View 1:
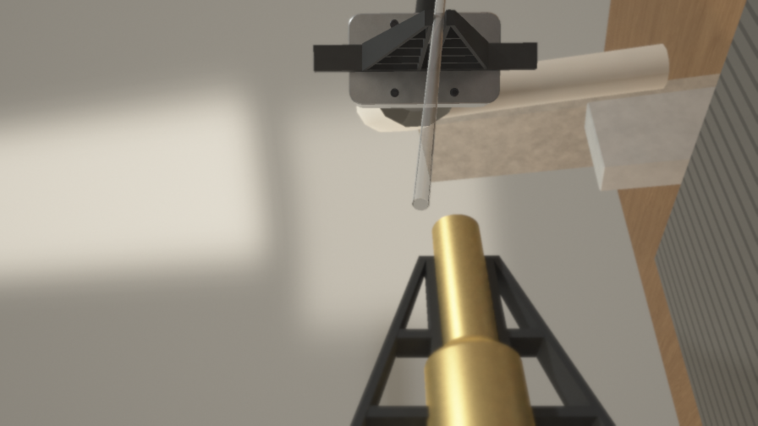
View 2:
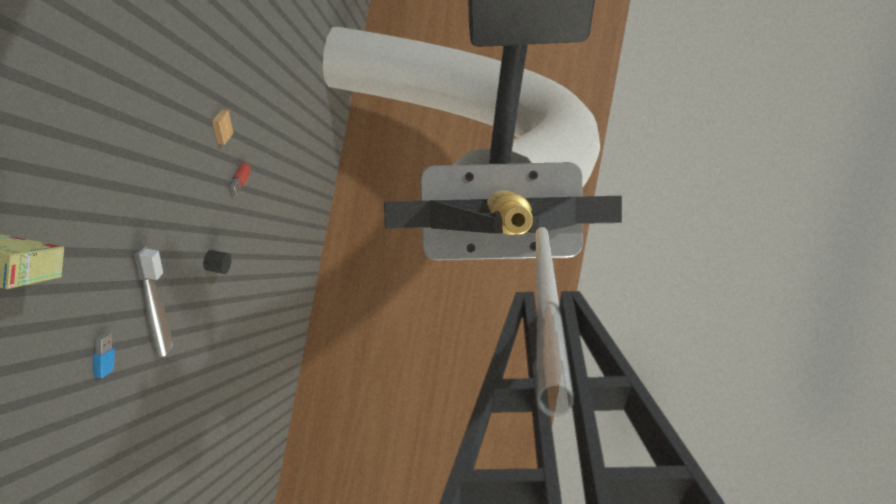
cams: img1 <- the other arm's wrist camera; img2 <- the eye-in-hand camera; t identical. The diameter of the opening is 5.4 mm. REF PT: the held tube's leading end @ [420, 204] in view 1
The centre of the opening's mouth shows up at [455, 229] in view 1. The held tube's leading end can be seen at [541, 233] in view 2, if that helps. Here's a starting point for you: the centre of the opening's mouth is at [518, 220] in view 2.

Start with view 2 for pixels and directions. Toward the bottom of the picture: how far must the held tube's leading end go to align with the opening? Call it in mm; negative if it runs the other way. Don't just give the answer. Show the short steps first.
Tip at [541, 233], opening at [518, 220]
Gap along the axis ≈ 12.2 mm
Pushed straight in, it lands at [537, 230]
Its miss has a component of 10.3 px toward the bottom of the picture
Scale that way ≈ 2.63 px/mm
Offset = 10.3 / 2.63 = 3.9 mm
Final answer: -3.9
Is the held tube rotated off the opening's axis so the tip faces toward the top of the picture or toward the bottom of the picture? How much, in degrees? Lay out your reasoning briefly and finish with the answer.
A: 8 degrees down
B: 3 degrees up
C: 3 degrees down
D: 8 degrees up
Tip at [541, 233]
50 mm back along its center line: [543, 258]
If it were straight, that would be at [564, 250]
The difference has a component of 8.3 px toward the bottom of the picture
At about 3.53 px/mm, that's 8.3 / 3.53 = 2.4 mm
Its back end leans asin(2.4 / 50) = 3° that way, so its tip points toward the top of the picture
Final answer: B
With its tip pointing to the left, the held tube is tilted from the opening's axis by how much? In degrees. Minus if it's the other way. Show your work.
Tip at [541, 233]
50 mm back along its center line: [543, 258]
If it were straight, that would be at [564, 250]
The difference has a component of 20.4 px to the left
At about 3.57 px/mm, that's 20.4 / 3.57 = 5.7 mm
Its back end leans asin(5.7 / 50) = 7° that way, so its tip points to the right
Final answer: -7
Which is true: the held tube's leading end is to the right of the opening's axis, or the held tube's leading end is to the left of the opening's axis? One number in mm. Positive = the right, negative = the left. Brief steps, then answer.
Tip at [541, 233], opening at [518, 220]
Gap along the axis ≈ 12.2 mm
Pushed straight in, it lands at [537, 230]
Its miss has a component of 19.5 px to the right
Scale that way ≈ 2.64 px/mm
Offset = 19.5 / 2.64 = 7.4 mm
Final answer: 7.4
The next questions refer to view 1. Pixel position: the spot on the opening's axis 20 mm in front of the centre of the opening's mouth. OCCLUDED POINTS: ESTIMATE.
[448, 171]
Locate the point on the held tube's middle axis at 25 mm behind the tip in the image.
[426, 145]
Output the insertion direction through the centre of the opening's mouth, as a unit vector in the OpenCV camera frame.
[-0.01, 0.71, -0.70]
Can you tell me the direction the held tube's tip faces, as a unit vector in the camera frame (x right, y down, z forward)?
[-0.12, 0.68, -0.72]
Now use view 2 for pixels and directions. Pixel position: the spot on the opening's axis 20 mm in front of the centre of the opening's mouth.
[523, 224]
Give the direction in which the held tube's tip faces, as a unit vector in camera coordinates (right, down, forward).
[0.13, -0.16, 0.98]
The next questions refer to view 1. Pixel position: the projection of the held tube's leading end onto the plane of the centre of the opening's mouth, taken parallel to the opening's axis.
[423, 240]
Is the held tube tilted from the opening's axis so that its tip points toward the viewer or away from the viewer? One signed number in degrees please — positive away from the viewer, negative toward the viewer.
-3
